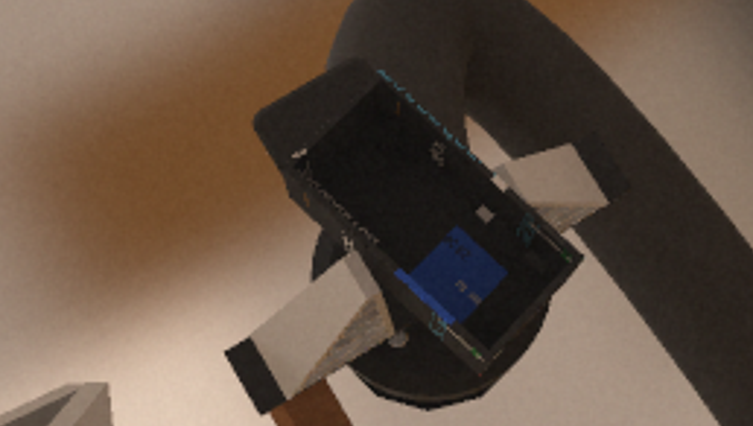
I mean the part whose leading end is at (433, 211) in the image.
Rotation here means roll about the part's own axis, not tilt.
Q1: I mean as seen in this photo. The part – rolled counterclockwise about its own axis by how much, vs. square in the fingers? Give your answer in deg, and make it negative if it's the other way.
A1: 16
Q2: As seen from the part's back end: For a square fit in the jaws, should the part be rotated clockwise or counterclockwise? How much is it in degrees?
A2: counterclockwise, 16°
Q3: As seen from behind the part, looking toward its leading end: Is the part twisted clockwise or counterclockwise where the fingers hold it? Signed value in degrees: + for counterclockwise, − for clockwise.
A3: -16
